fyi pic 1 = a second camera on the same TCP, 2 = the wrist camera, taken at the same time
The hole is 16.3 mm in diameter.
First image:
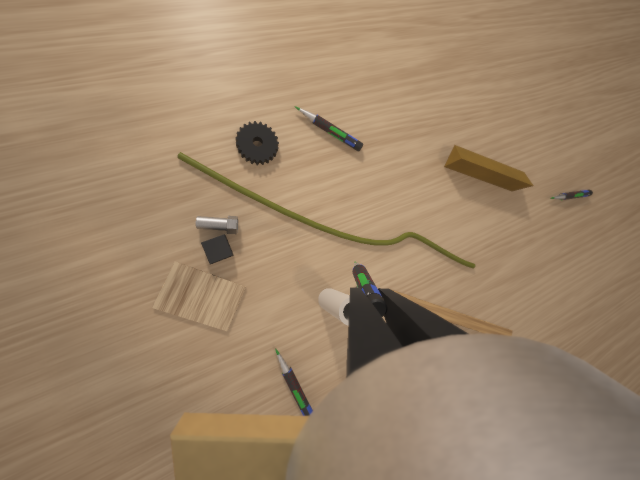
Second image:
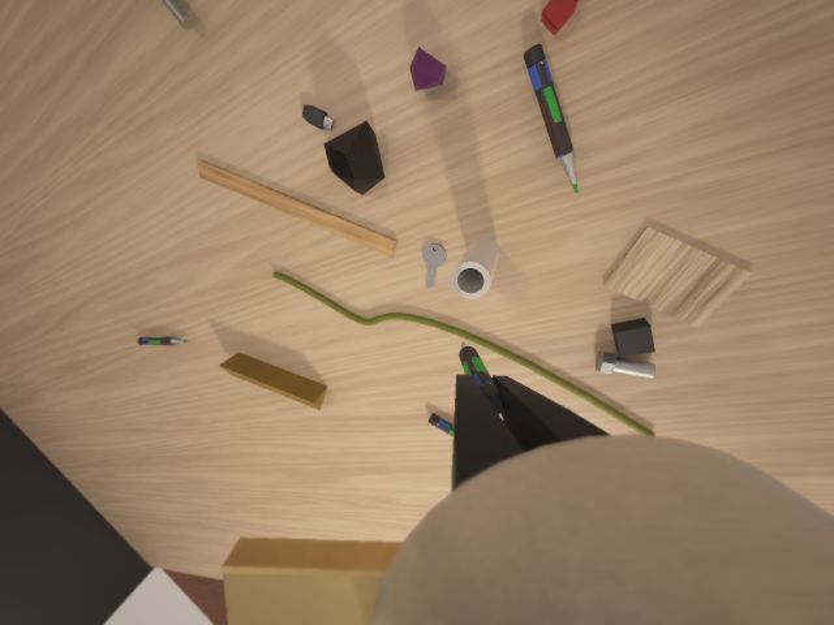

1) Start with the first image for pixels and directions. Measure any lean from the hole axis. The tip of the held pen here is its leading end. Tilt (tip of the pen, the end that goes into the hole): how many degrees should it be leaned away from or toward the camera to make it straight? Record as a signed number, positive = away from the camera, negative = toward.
-11.4°

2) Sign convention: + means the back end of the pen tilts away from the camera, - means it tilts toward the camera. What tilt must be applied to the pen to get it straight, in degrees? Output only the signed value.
+11.4

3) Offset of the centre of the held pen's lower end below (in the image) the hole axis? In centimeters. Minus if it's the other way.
-4.12

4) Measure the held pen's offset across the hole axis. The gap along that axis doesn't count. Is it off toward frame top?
Yes

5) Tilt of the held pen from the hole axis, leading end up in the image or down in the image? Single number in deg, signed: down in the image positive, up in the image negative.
-18.8
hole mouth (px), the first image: (352, 311)
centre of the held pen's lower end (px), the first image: (355, 262)
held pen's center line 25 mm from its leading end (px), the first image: (359, 271)
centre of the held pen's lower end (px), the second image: (462, 342)
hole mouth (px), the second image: (470, 281)
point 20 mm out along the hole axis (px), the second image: (465, 292)
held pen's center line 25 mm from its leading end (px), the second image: (468, 354)
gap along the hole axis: 0.31 cm
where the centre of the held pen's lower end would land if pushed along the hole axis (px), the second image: (463, 340)
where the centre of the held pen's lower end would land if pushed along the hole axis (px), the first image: (353, 261)

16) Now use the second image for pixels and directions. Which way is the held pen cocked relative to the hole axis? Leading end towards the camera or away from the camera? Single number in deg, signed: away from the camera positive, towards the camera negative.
18.9

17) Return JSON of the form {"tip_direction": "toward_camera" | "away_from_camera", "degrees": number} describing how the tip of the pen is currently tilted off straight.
{"tip_direction": "away_from_camera", "degrees": 18.9}
